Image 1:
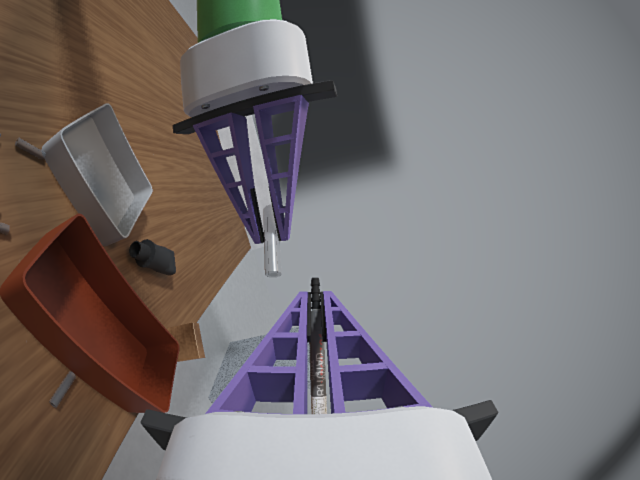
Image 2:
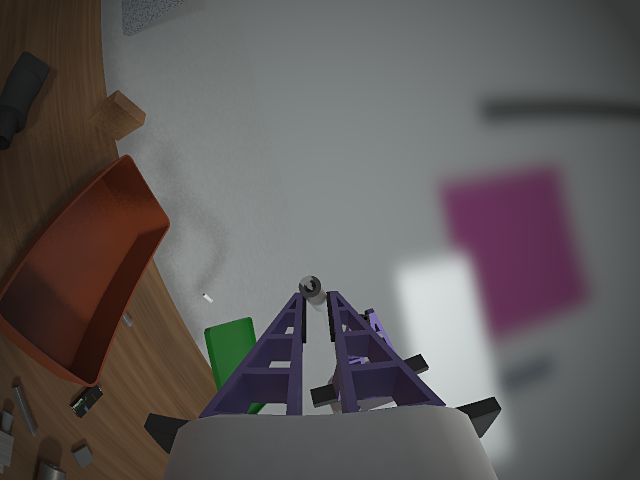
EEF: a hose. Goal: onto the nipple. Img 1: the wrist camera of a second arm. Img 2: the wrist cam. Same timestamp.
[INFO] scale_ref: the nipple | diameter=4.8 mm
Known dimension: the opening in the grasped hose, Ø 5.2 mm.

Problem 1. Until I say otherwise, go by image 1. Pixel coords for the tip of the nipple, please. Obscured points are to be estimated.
(315, 278)

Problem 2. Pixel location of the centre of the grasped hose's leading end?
(273, 274)

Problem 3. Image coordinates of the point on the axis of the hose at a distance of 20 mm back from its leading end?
(271, 243)

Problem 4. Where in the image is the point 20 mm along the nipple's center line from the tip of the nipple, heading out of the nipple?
(314, 241)

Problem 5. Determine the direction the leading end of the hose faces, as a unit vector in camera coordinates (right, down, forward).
[0.13, 0.87, -0.47]

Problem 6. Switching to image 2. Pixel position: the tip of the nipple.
(365, 318)

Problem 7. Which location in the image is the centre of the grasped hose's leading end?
(321, 304)

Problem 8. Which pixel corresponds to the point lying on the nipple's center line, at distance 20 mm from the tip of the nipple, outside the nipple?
(372, 316)

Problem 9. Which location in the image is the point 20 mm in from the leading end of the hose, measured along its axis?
(317, 297)

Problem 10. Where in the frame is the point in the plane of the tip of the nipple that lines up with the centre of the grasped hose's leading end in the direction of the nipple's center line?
(321, 304)

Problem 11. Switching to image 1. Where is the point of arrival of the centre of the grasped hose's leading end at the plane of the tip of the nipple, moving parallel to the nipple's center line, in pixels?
(273, 286)

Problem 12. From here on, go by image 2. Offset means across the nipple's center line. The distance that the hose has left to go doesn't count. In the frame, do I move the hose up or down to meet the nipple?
down

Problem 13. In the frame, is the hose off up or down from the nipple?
up

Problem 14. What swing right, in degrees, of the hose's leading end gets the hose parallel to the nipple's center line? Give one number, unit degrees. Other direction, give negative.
-7

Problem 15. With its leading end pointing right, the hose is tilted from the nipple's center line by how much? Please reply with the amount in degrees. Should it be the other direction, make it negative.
7

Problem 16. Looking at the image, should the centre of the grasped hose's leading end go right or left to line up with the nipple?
right

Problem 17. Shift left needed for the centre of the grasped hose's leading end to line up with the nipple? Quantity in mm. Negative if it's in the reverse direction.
-27

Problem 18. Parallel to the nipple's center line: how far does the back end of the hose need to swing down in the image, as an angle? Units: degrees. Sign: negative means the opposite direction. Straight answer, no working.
4

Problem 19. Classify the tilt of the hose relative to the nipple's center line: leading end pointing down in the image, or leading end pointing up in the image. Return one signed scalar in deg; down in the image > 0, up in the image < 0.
4
